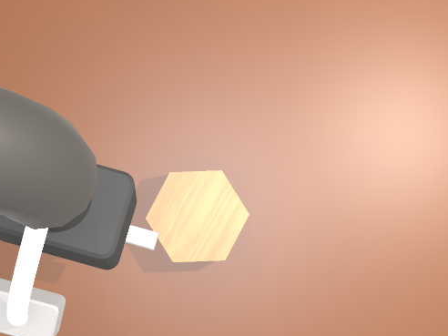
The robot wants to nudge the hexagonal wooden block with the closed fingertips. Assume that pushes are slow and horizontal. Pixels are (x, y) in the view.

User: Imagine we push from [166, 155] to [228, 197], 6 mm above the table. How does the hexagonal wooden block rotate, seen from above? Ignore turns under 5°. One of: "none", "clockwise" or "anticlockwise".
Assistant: clockwise

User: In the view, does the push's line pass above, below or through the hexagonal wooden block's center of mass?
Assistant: Above it

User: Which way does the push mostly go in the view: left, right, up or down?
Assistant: right
